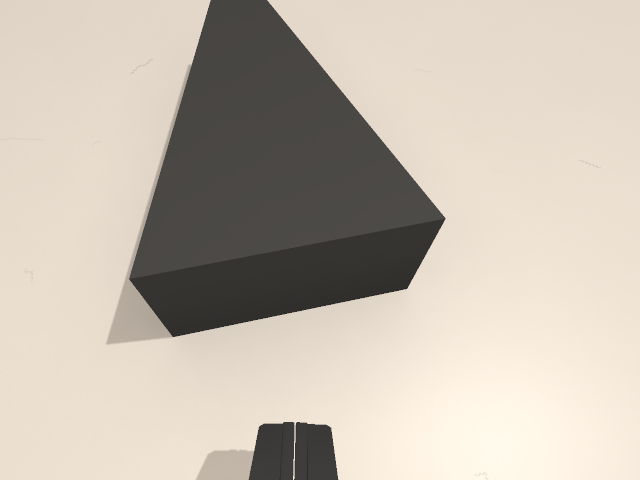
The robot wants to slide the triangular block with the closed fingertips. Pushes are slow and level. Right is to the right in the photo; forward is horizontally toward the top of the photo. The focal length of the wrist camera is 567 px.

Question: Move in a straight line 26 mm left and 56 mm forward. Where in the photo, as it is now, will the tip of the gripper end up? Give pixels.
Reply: (186, 182)

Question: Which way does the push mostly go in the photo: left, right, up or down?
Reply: up

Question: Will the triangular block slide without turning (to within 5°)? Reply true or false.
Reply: false

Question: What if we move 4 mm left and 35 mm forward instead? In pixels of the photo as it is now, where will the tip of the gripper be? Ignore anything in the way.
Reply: (278, 266)
